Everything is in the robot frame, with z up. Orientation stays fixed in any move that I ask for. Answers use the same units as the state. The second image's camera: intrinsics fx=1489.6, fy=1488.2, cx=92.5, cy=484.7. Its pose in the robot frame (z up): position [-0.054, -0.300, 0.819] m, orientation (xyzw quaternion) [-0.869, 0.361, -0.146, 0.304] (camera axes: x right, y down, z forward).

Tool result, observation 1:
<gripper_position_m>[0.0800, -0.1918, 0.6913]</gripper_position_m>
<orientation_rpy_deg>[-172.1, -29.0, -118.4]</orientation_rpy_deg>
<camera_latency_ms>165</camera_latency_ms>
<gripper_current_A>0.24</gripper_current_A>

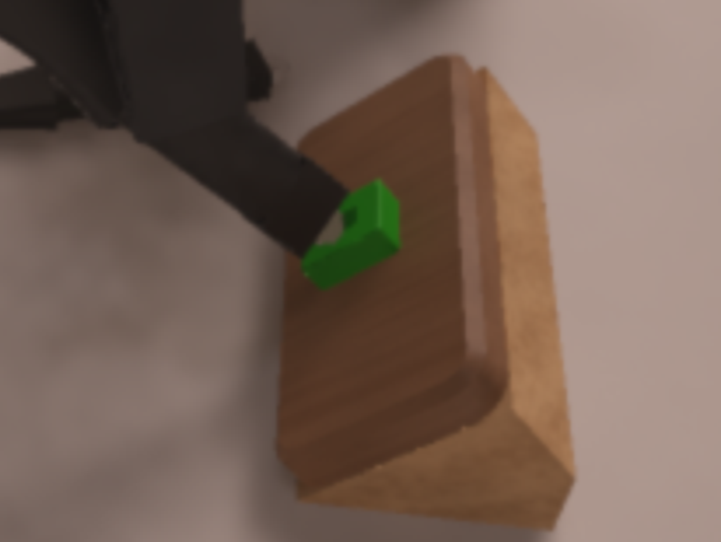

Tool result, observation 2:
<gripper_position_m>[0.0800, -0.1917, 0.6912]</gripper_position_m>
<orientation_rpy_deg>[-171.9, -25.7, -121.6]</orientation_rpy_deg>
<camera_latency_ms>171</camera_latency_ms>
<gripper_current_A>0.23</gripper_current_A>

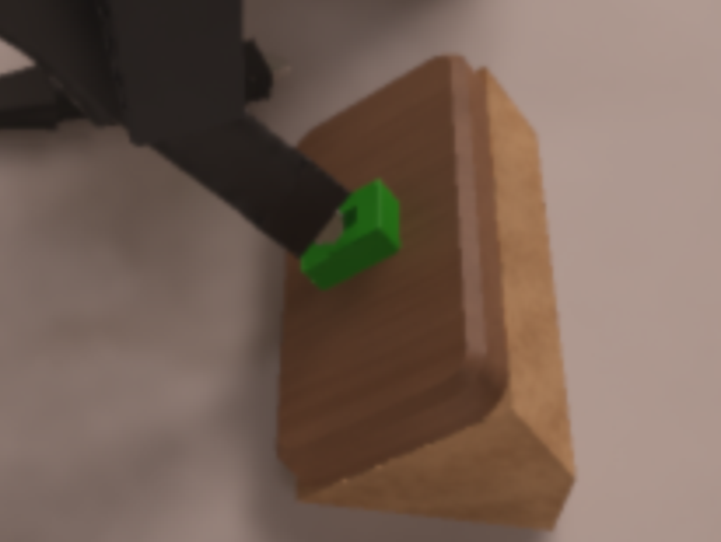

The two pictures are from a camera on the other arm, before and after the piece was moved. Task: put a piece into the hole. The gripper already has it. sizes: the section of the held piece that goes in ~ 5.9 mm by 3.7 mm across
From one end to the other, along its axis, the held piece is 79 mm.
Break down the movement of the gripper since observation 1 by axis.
[0.0000, 0.0001, -0.0001]
